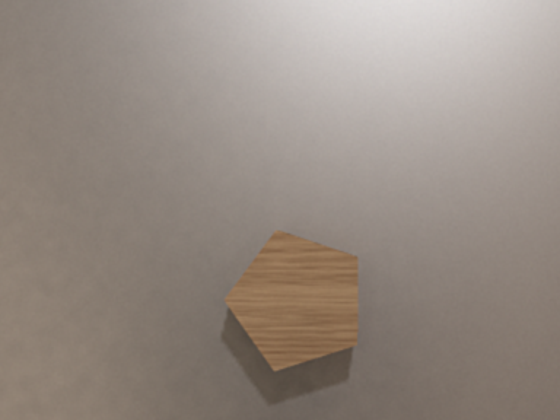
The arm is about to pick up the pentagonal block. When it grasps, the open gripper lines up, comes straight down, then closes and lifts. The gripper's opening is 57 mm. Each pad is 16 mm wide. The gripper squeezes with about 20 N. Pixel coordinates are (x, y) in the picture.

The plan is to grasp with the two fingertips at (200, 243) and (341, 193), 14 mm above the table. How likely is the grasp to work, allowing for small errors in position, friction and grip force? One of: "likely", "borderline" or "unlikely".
unlikely
